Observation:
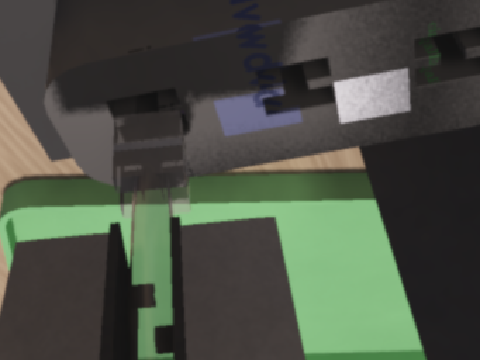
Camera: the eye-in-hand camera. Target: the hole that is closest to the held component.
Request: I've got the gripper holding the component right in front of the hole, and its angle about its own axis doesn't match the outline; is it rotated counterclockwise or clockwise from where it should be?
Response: It's rotated 8° clockwise from where it should be.
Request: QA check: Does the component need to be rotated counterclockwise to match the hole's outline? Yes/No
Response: Yes
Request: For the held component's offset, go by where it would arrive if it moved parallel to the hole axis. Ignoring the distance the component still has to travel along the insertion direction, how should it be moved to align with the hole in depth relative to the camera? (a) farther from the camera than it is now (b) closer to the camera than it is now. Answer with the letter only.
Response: b
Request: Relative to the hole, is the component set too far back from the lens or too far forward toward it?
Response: Too far back from the lens, 2 mm.
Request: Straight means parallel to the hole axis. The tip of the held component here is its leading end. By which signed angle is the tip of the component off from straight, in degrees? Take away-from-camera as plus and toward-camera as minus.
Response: +2°
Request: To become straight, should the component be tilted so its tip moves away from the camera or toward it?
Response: It should be tilted so its tip moves toward the camera.
